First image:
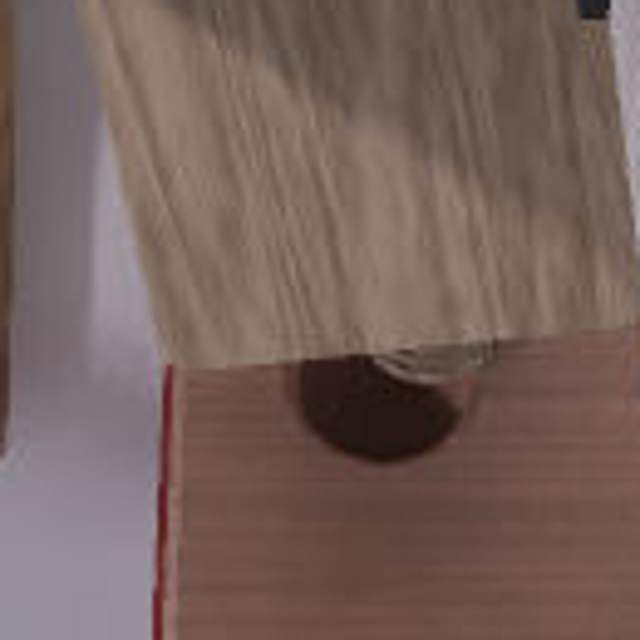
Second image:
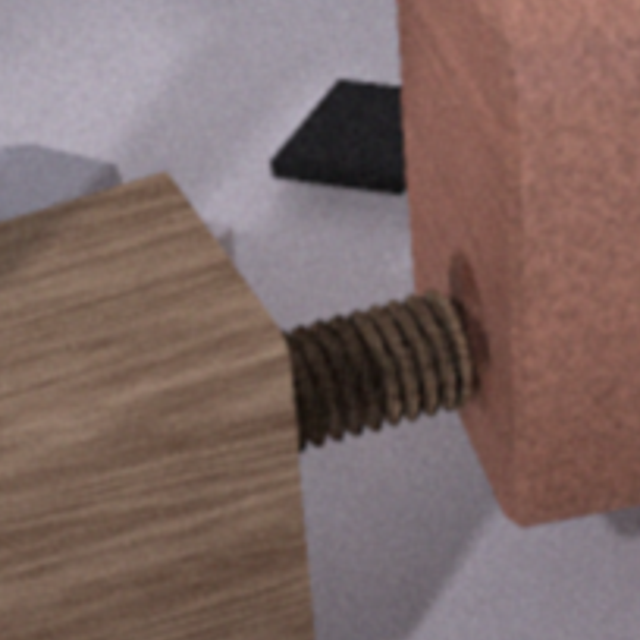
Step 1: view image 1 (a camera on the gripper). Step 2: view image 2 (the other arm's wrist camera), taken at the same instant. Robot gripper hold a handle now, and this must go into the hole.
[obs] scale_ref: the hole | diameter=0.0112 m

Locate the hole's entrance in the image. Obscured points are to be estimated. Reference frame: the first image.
(382, 378)
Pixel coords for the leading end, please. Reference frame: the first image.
(433, 322)
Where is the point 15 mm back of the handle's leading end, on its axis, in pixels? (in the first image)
(403, 180)
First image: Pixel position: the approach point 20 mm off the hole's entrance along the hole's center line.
(391, 180)
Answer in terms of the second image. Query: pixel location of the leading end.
(449, 347)
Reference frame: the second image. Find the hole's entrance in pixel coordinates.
(469, 329)
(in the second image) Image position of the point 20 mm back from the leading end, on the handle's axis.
(214, 412)
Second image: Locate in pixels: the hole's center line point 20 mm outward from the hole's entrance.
(218, 375)
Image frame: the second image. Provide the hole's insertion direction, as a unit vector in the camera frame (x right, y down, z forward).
[0.98, -0.19, 0.12]
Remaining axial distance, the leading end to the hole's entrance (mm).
1 mm
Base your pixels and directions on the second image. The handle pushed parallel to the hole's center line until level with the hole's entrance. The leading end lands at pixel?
(460, 345)
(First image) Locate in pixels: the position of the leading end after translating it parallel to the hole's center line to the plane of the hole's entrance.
(433, 330)
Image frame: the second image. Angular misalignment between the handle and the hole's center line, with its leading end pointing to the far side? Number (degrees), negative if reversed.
8
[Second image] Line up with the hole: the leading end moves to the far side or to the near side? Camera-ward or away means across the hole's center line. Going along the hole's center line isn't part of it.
near side
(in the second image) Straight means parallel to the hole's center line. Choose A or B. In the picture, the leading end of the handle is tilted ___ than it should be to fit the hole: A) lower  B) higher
B
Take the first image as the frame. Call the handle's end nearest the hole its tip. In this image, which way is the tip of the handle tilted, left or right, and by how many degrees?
Right, 9 degrees
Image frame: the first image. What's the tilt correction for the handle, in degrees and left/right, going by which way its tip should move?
9° left
